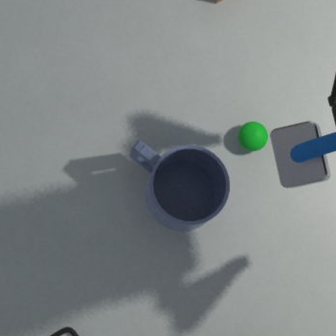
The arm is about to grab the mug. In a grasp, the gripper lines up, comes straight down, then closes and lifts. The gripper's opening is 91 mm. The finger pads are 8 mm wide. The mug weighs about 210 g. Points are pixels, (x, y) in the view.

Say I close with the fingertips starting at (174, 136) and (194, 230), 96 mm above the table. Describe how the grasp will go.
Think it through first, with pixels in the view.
Way in: clear.
Between the pads: nothing. They close 7 mm short of it.
Answer: The fingers miss it, and close on air.
